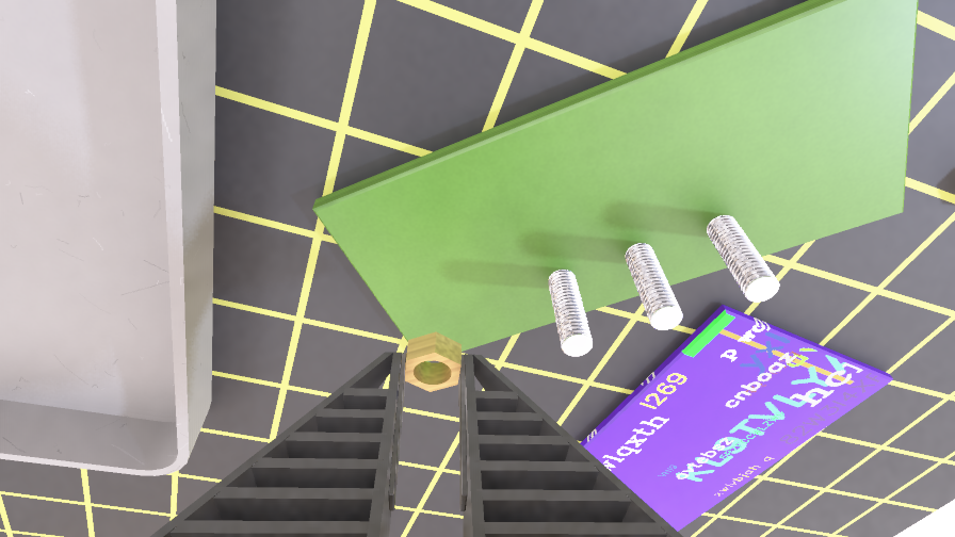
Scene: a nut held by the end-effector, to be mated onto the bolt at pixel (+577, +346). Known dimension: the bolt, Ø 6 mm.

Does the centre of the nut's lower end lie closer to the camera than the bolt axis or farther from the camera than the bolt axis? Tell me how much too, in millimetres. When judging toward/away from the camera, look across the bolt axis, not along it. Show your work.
Leading end at (433, 350), bolt at (577, 346)
Gap along the axis ≈ 0.4 mm
Pushed straight on, it lands at (434, 349)
Its miss has a component of 10.5 px closer to the camera
Scale that way ≈ 3.73 px/mm
Offset = 10.5 / 3.73 = 2.8 mm
Answer: 2.8 mm closer

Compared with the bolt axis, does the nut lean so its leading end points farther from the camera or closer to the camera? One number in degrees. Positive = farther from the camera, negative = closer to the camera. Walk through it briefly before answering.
If it were straight, the nut would be seen about 47° from end-on
It's seen about 49° from end-on
Its rear end leans 49 - 47 = 2° farther from the camera, so its leading end points closer to the camera
Answer: -2

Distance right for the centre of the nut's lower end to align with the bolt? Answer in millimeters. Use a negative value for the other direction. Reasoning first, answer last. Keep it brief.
Leading end at (433, 350), bolt at (577, 346)
Gap along the axis ≈ 0.4 mm
Pushed straight on, it lands at (434, 349)
Its miss has a component of 143.1 px left
Scale that way ≈ 5.4 px/mm
Offset = 143.1 / 5.4 = 26.5 mm
Answer: 26.5
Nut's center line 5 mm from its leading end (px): (432, 372)
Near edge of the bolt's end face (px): (577, 335)
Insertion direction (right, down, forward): [-0.03, -0.62, 0.78]
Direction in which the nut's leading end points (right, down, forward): [-0.01, -0.65, 0.76]
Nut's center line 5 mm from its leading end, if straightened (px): (433, 371)
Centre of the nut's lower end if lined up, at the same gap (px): (577, 347)
